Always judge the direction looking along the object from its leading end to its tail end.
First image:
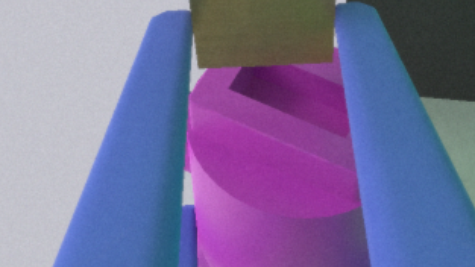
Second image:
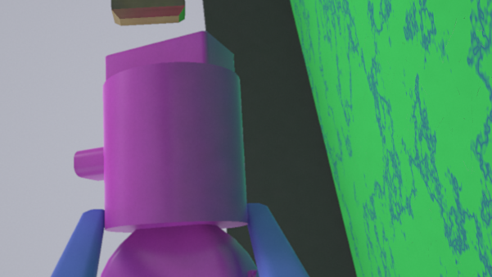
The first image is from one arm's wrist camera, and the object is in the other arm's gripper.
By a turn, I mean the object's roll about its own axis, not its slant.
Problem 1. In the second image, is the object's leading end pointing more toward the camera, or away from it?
Away

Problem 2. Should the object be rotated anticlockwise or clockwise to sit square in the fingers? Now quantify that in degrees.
29 deg anticlockwise

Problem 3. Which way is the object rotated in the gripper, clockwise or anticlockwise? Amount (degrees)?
29 deg clockwise
